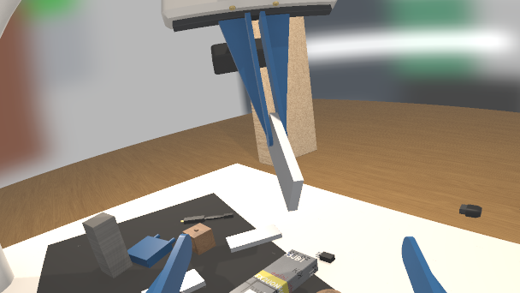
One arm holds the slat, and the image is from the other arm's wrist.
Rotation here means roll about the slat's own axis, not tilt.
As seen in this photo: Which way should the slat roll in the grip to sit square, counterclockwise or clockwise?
Counterclockwise

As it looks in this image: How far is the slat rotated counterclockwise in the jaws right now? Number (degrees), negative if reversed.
-7
